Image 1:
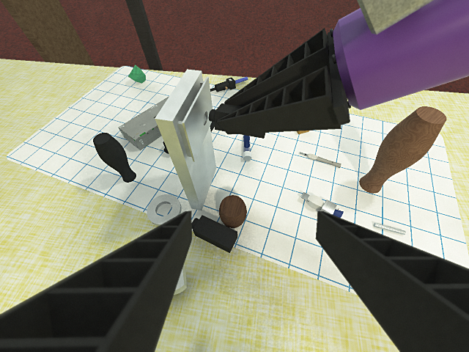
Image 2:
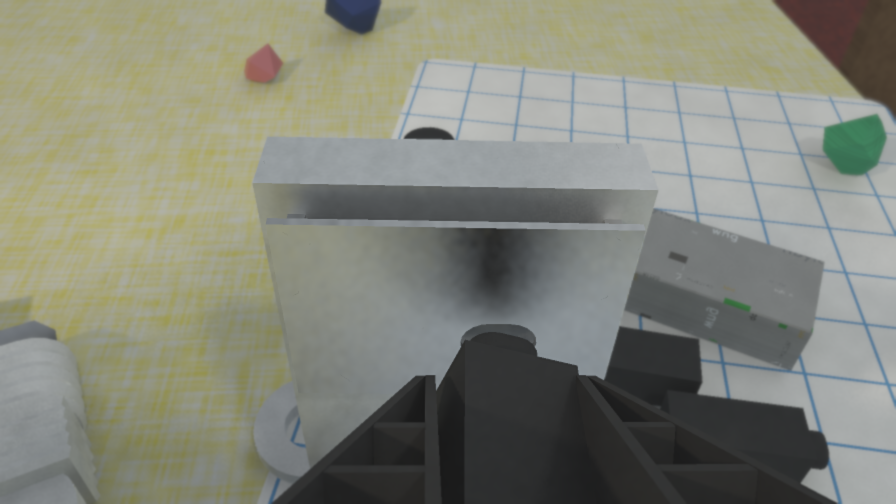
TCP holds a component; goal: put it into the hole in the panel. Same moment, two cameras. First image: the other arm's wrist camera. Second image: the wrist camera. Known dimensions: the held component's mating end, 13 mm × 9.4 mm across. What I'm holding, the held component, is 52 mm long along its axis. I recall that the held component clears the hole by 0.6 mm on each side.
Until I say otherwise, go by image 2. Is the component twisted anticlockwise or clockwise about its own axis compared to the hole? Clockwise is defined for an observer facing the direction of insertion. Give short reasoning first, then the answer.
Across its tip, its midline runs from x=468, y=342 to x=532, y=357
Matched to the hole, that would run from x=466, y=349 to x=535, y=351
So it's rolled about 17° clockwise
So: Clockwise

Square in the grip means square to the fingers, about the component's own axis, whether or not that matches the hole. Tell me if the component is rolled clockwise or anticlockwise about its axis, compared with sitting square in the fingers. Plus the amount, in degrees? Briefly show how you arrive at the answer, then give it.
Across its tip, its midline runs from x=468, y=342 to x=532, y=357
Square in the fingers, that would run from x=466, y=349 to x=535, y=351
So it's rolled about 17° clockwise
So: Clockwise, 17°

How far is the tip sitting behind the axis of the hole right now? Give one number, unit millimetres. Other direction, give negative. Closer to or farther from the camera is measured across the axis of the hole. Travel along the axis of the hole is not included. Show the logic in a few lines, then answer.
Image 2: tip at x=501, y=350, hole at x=498, y=342
Image 1: tip at x=210, y=115, hole at x=205, y=118
Let g be the gap along the axis, d the offset away from image 2's camera, and s the offset to the right in image 2
s ≈ 0.4 mm
In image 2 it looks 1.3 mm out along the axis: 0.77 g + 0.64 d = 1.3
In image 1 it looks -3.6 mm across the axis (down is positive): 0.65 d - 0.76 s = -3.6
Solving: g = 5.9 mm, d = -5.1 mm
So: -5.1

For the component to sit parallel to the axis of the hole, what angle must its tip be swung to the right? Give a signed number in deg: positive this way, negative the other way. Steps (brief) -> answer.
Tip at x=501, y=350
20 mm back along its center line: x=505, y=451
If it were straight, that would be at x=508, y=449
The difference has a component of 3.6 px to the left
At about 6.38 px/mm, that's 3.6 / 6.38 = 0.6 mm
Its back end leans asin(0.6 / 20) = 2° that way, so its tip points to the right
So: -2

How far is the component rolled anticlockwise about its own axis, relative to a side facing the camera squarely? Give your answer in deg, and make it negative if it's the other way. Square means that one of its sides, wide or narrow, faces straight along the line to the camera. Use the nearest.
-23

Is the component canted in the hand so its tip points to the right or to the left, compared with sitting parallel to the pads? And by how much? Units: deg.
Right, 2°
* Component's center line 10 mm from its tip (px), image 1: x=221, y=116
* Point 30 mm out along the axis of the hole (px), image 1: x=237, y=122
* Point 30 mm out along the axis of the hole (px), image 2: x=509, y=490
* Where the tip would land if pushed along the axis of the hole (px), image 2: x=499, y=325
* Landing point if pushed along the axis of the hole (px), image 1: x=204, y=114
